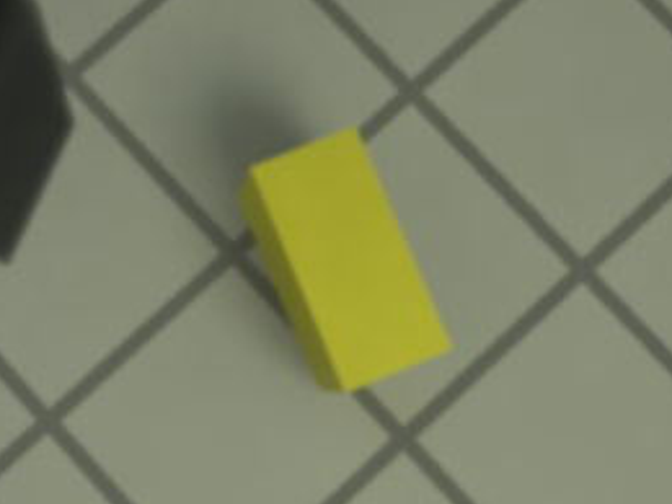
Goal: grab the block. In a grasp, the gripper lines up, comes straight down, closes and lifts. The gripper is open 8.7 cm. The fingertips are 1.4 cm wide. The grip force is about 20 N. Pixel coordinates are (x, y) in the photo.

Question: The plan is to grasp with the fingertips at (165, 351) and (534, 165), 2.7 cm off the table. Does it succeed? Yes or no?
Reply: Yes
